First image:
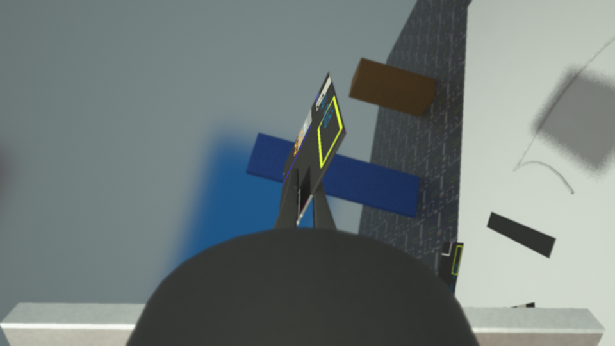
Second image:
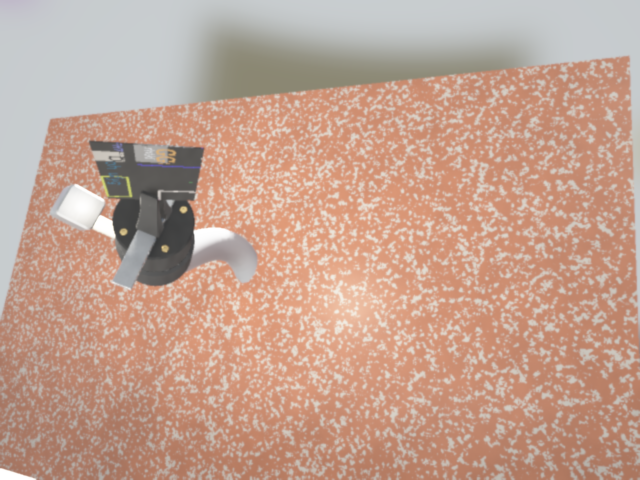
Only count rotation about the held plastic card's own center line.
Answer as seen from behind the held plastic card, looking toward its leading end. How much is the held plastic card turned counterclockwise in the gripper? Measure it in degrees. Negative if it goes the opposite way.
-24
